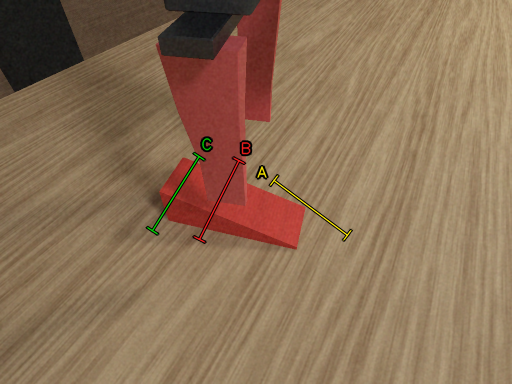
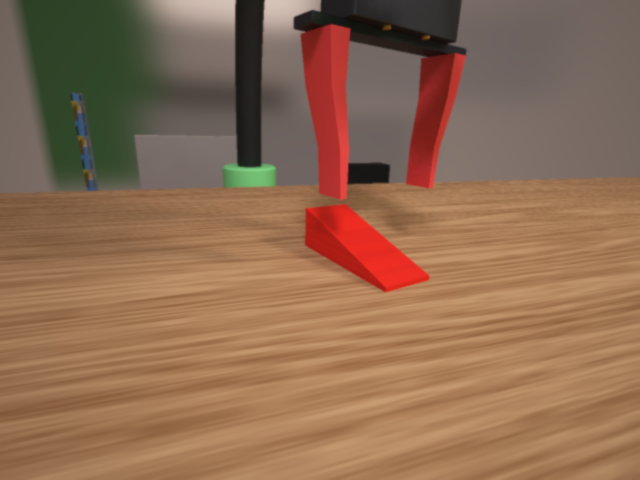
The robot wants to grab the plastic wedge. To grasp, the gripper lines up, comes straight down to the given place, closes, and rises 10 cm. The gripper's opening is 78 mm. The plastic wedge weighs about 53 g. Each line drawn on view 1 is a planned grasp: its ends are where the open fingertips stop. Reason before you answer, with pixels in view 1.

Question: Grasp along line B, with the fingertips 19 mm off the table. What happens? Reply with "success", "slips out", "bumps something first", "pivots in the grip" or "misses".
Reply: Open fingertips: (199, 239) and (238, 160)
Way in: clear.
The fingers overlap it by 4 mm from their tips.
Width at the pads: 36 mm
Once gripped, the pads press on it head-on.
Weight: about 53 g
Center of mass: (220, 202), 2 mm horizontally from the middle of where it's gripped
The pads can hold that.
Answer: success
